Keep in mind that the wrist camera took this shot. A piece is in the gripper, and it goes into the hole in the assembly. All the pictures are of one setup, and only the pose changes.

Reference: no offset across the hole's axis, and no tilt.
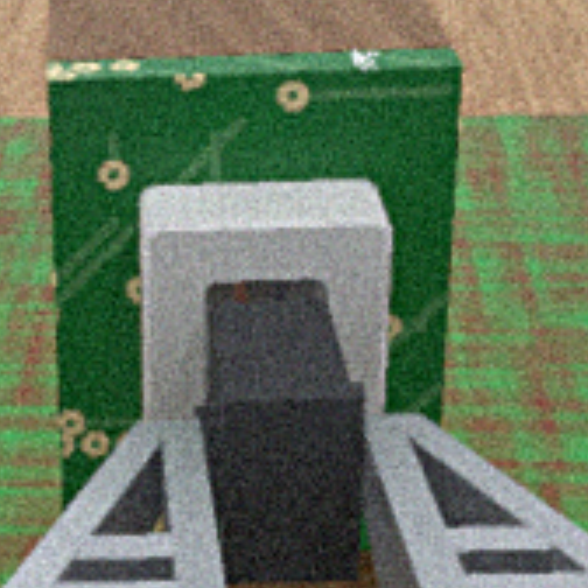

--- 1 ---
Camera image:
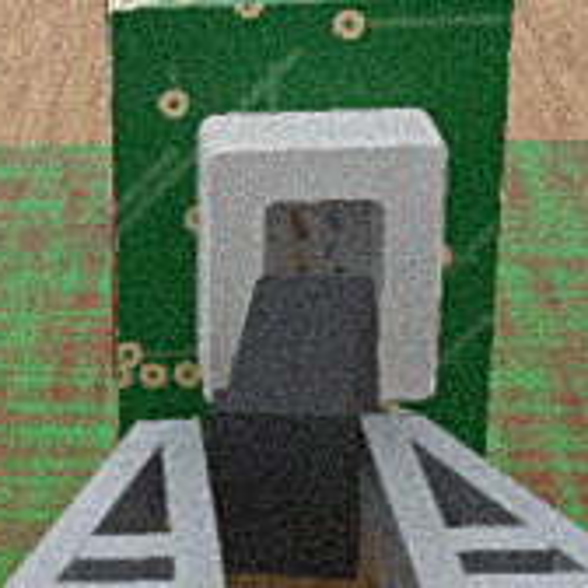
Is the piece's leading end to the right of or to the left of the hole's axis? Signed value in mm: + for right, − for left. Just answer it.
-1.4
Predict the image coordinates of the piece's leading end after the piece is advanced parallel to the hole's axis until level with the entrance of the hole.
(305, 295)
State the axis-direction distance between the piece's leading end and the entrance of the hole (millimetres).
8.5

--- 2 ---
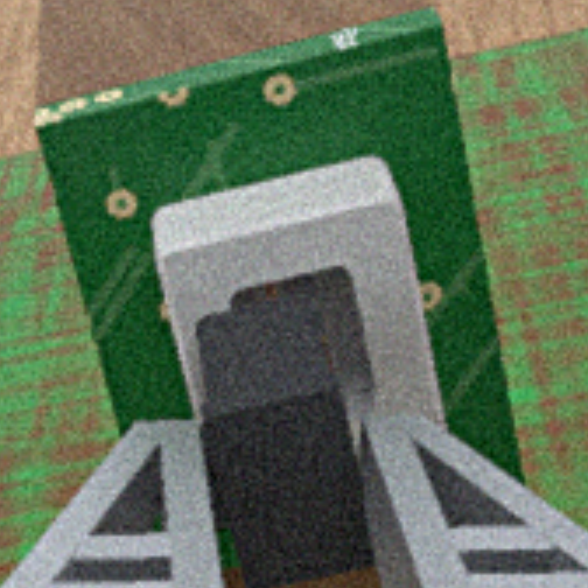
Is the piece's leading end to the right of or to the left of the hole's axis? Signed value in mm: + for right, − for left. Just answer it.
-2.6
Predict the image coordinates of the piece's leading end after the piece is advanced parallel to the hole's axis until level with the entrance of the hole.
(265, 361)
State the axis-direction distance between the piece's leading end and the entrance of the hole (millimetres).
2.0
